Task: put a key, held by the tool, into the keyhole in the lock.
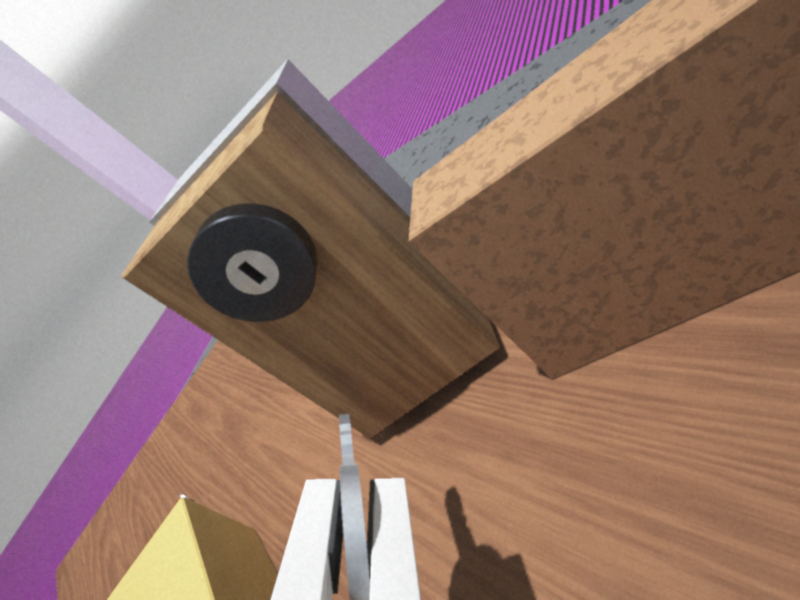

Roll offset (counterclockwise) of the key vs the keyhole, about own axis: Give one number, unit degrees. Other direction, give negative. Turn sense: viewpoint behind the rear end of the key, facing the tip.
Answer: -42
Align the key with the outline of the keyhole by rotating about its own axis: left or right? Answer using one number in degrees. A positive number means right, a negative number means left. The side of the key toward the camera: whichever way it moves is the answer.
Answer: -42
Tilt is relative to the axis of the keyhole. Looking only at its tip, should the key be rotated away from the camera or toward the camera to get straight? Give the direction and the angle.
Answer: Toward the camera, 4°
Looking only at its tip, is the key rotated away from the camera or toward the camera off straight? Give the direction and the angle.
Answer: Away from the camera, 4°
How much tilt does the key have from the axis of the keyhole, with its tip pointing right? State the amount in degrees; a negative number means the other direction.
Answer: -3
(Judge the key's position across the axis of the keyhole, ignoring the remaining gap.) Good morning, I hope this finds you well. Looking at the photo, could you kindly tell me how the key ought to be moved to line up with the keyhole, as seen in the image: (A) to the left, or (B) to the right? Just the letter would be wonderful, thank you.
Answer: A
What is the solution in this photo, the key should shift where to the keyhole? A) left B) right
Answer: A
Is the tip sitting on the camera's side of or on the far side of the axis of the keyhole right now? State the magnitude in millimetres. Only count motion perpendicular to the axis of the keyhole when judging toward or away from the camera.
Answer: far side, 20 mm
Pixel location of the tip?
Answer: (344, 417)
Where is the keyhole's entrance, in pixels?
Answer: (252, 272)
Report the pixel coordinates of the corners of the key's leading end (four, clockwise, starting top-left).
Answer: (338, 414), (349, 413), (349, 419), (339, 421)
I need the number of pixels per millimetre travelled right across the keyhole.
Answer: 4.3
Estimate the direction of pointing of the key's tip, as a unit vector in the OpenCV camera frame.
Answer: [-0.15, -0.51, 0.85]
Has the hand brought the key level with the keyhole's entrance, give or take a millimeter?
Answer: no
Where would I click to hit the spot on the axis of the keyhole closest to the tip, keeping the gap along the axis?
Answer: (234, 339)
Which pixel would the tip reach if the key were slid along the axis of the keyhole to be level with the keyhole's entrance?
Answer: (343, 345)
